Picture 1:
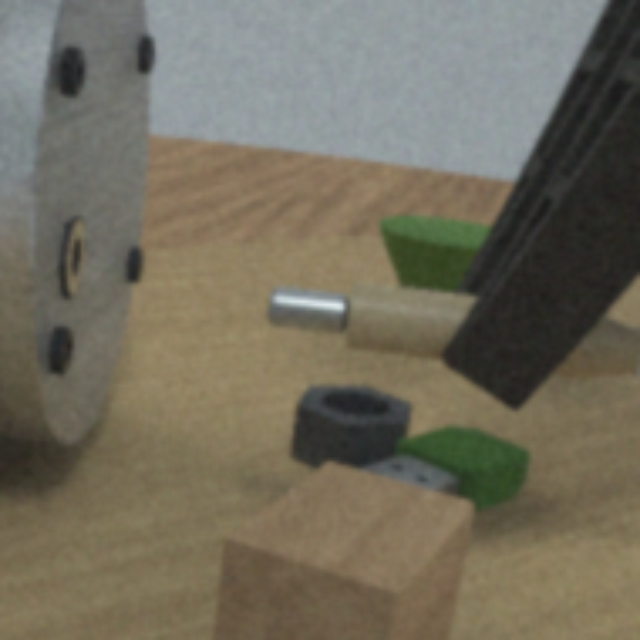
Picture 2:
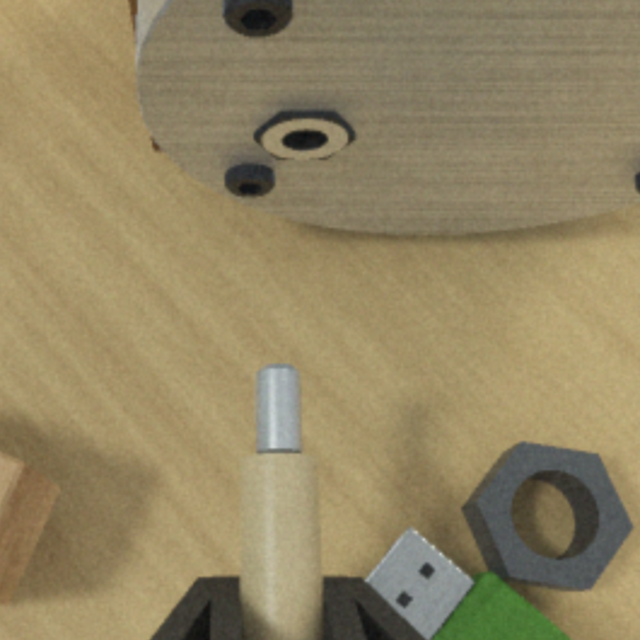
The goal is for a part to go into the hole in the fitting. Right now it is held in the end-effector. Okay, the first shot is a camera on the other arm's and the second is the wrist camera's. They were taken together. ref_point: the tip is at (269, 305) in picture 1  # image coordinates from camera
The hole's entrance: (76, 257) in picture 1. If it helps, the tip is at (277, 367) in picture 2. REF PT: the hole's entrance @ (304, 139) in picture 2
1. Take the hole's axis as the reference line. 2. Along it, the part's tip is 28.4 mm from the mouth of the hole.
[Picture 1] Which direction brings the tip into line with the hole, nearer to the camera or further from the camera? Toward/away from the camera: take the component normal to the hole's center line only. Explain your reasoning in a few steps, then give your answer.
Picture 1: tip at (269, 305), hole at (76, 257)
Picture 2: tip at (277, 367), hole at (304, 139)
Let g be the gap along the axis, d the offset away from picture 1's camera, and s the offset downward in picture 1
s ≈ 3.9 mm
In picture 1 it looks 27.1 mm out along the axis: 0.98 g + 0.22 d = 27.1
In picture 2 it looks -3.9 mm across the axis (right is positive): 0.95 d - 0.32 s = -3.9
Solving: g = 28.3 mm, d = -2.8 mm
Final answer: Further
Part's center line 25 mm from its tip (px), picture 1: (449, 327)
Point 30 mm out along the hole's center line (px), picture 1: (284, 279)
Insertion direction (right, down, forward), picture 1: [-0.96, -0.12, 0.24]
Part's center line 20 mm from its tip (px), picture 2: (280, 538)
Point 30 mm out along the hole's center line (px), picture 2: (310, 374)
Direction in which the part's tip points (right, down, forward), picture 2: [0.00, -0.96, 0.28]
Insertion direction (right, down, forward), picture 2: [0.00, -0.96, 0.28]
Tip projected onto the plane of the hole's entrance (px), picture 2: (274, 151)
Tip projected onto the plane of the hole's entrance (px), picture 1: (69, 284)
